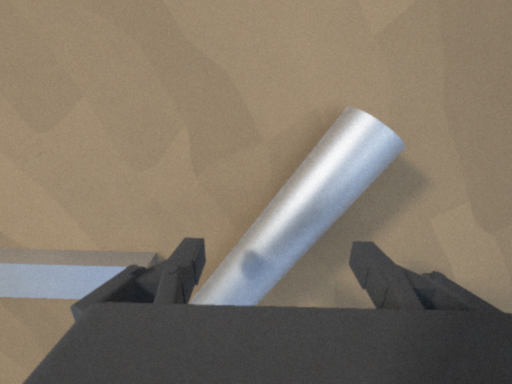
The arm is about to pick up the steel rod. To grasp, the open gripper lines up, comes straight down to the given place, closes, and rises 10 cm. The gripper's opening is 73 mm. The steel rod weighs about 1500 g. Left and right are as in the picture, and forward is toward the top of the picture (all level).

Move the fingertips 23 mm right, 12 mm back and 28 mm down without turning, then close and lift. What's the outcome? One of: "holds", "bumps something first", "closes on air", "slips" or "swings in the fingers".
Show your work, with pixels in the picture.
Open fingertips: [252, 241] and [368, 243]
Their height above the table: 24 mm
Way in: a finger hits the steel rod at [251, 258].
Answer: bumps something first
